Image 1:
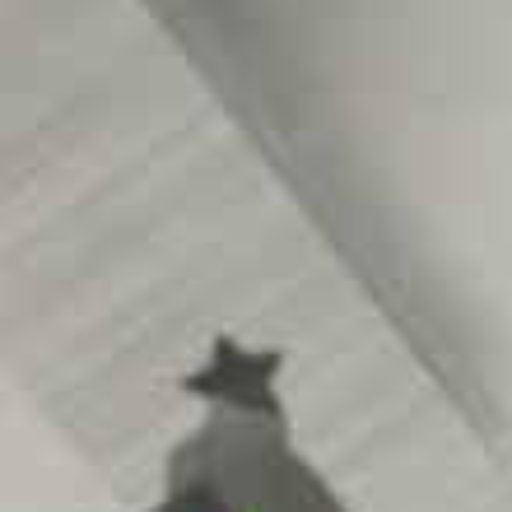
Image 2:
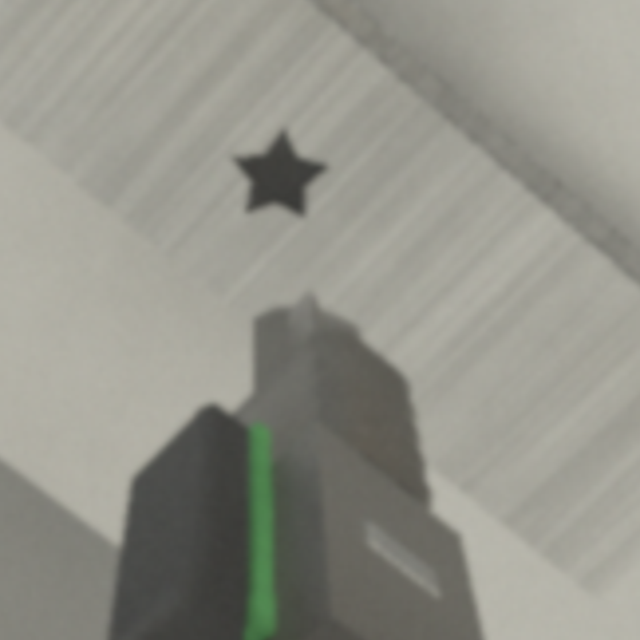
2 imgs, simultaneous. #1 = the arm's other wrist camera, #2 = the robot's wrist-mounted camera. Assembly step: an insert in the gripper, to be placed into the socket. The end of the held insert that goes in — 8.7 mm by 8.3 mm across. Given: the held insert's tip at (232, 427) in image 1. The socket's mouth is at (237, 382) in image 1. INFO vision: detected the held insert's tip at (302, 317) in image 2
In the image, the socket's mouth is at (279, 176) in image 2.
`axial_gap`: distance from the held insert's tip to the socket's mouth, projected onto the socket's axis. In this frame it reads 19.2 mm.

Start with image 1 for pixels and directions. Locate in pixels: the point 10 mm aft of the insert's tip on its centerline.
(234, 496)
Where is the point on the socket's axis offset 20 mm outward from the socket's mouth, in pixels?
(240, 503)
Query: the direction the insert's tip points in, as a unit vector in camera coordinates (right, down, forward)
[0.01, -0.29, 0.96]
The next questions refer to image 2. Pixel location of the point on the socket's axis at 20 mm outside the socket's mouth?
(282, 262)
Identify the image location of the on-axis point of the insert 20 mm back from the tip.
(311, 442)
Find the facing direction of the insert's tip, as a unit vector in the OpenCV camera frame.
[0.01, -0.29, 0.96]
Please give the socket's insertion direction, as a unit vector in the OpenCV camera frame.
[0.01, -0.29, 0.96]
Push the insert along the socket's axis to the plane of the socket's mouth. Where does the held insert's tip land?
(296, 229)
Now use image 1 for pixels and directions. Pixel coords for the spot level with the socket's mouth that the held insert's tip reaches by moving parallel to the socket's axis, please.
(230, 320)
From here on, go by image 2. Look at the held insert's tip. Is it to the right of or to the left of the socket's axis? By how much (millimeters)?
Right, 1 mm
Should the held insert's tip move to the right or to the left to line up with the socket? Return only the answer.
Left
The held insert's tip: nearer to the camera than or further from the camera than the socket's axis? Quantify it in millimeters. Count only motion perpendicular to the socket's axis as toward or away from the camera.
Further, 5 mm
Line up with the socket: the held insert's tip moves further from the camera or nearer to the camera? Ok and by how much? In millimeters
Nearer, 5 mm
